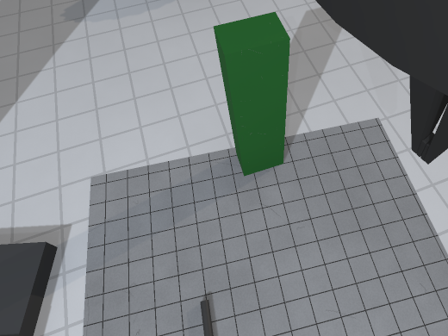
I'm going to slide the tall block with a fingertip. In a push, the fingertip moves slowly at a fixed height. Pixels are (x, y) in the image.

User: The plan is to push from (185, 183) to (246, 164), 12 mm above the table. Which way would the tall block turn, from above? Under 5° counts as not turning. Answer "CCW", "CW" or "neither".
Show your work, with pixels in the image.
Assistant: In the image, it goes mostly right.
The center of mass is at (256, 111). Projected to the push's height, it's at (259, 149).
The push's line passes below the center of mass.
Pushing right, below the center of mass, turns it counterclockwise.
Answer: CCW
